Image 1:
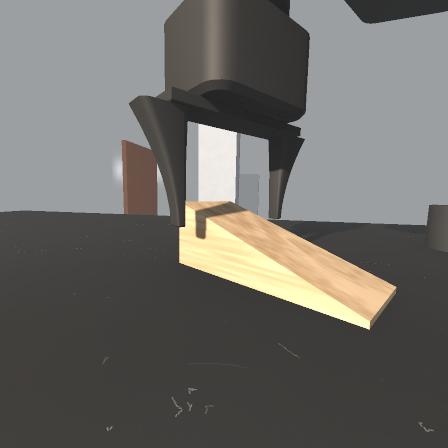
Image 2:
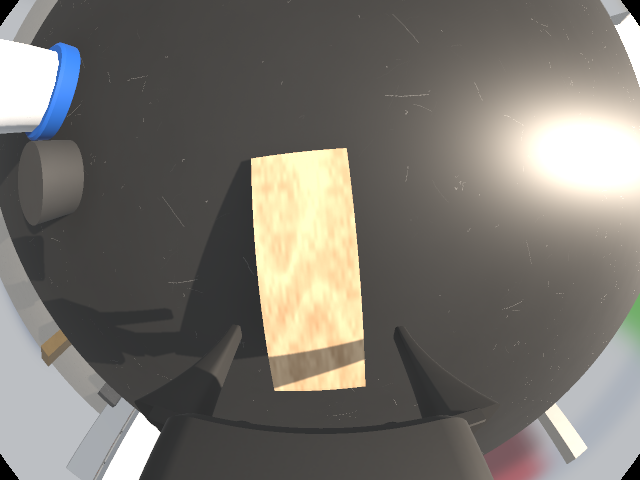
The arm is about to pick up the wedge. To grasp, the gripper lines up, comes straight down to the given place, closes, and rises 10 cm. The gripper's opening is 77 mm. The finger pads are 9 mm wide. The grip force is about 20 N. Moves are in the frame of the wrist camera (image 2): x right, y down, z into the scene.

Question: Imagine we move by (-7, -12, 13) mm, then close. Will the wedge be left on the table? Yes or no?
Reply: No
